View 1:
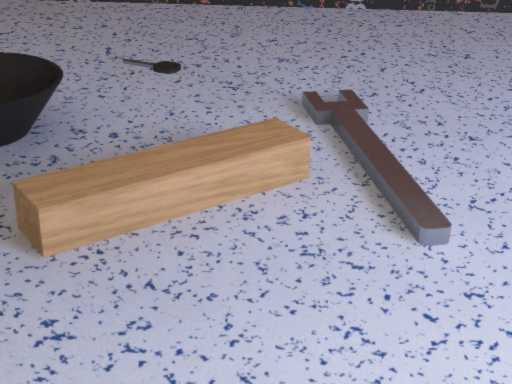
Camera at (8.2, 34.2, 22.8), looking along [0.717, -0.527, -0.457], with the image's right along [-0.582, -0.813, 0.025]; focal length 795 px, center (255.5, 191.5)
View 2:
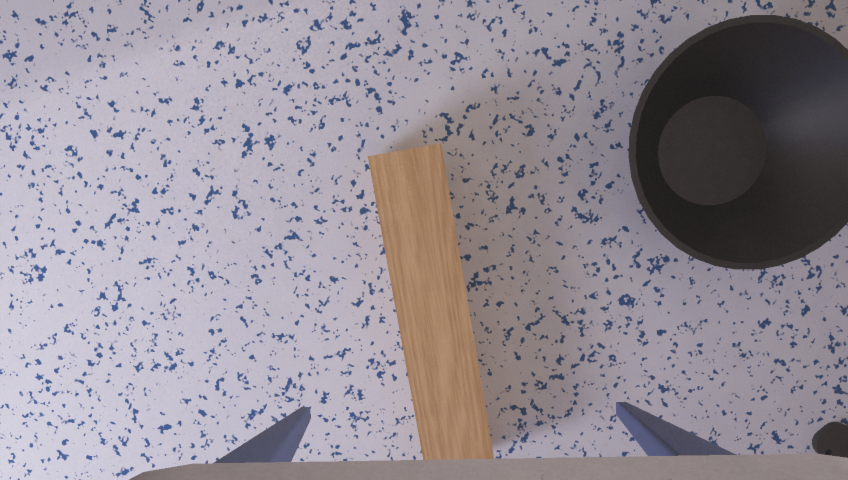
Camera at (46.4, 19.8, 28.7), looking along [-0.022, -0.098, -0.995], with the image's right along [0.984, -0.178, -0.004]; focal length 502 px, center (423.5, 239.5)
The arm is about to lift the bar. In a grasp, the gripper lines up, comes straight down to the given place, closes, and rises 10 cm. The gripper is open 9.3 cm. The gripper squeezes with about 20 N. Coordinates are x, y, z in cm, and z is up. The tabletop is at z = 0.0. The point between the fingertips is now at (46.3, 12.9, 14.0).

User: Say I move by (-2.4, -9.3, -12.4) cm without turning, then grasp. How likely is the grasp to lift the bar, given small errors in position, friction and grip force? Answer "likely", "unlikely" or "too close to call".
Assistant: unlikely
